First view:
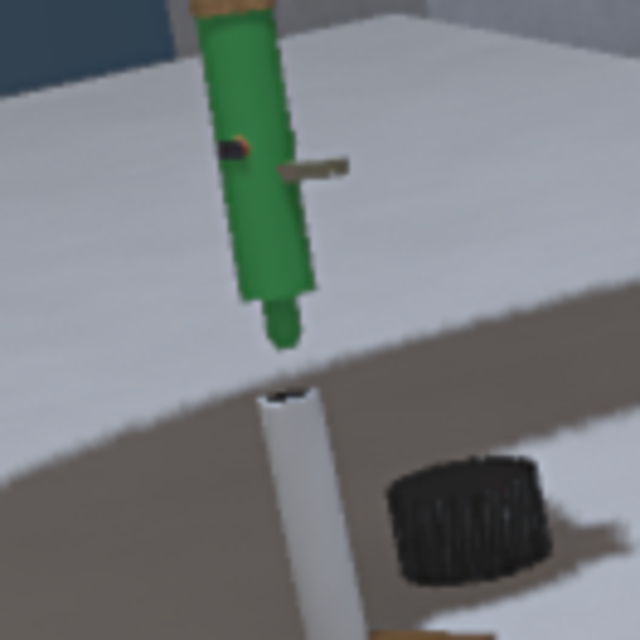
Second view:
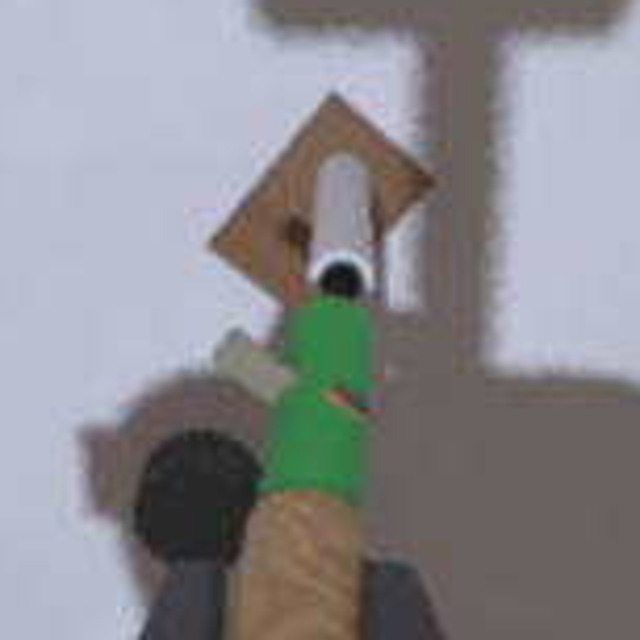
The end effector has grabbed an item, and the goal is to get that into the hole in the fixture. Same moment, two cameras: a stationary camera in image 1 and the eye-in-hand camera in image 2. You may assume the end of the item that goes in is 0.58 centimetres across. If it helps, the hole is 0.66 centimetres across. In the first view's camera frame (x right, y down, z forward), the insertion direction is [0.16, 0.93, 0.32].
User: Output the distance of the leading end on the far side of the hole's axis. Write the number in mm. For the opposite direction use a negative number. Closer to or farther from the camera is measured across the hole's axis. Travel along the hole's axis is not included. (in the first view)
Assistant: 0.8
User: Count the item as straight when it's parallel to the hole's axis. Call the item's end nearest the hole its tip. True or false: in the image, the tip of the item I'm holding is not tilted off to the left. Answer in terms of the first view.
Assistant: False
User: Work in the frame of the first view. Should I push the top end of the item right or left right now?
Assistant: Left
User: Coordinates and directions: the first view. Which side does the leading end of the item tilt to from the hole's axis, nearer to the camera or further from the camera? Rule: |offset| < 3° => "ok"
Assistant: nearer
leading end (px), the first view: (286, 348)
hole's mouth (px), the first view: (288, 395)
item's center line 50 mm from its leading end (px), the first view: (236, 26)
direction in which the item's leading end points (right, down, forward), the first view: [0.13, 0.97, 0.22]
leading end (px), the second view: (332, 305)
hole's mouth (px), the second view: (341, 281)
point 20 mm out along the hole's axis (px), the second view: (340, 338)
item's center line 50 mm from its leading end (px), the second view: (306, 522)
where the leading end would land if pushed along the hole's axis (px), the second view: (333, 286)
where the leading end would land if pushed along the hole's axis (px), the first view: (295, 393)
